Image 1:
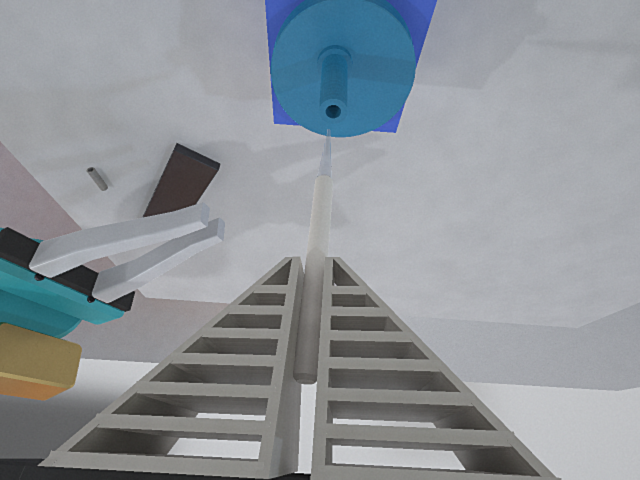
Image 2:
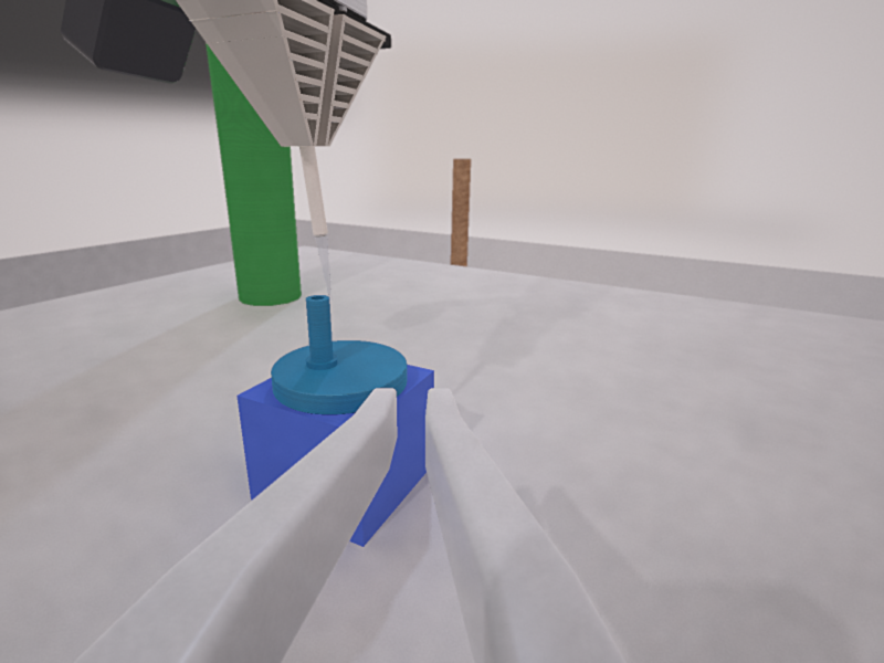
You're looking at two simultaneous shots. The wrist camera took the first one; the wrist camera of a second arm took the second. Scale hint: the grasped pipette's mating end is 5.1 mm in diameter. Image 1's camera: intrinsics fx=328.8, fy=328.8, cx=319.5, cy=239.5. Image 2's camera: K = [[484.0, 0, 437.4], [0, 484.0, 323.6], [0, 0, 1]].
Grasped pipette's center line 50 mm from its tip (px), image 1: (319, 232)
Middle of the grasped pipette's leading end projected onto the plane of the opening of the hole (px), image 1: (328, 129)
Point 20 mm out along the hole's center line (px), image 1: (332, 150)
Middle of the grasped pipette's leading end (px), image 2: (331, 300)
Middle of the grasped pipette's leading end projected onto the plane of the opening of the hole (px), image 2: (331, 301)
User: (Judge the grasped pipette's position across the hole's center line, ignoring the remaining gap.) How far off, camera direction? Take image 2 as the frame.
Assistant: 5.8 mm too close to the camera.
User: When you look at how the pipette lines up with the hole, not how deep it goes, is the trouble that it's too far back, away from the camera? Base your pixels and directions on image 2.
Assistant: No
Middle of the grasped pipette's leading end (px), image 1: (328, 130)
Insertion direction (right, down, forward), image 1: [0.04, -0.84, 0.54]
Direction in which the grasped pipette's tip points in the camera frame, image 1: [0.07, -0.79, 0.61]
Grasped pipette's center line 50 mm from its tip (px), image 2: (312, 180)
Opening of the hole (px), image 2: (317, 298)
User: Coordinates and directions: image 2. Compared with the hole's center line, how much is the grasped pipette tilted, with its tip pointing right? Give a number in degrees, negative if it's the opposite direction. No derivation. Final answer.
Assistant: 5.1
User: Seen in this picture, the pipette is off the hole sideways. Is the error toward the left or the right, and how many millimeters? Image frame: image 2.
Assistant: Toward the right, 5.6 mm
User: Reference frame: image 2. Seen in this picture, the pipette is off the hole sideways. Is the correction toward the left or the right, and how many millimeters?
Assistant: Toward the left, 5.6 mm
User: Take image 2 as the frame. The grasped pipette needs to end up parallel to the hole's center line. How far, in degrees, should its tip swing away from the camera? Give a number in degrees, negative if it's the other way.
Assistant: 1.6
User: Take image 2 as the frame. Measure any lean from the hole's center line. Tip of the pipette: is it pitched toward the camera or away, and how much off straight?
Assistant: Toward, 1.6°
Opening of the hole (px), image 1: (333, 111)
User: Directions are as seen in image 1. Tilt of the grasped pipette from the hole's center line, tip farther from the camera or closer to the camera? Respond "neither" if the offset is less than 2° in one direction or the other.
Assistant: Farther
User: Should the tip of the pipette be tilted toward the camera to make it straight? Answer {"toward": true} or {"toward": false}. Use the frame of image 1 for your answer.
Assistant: {"toward": true}
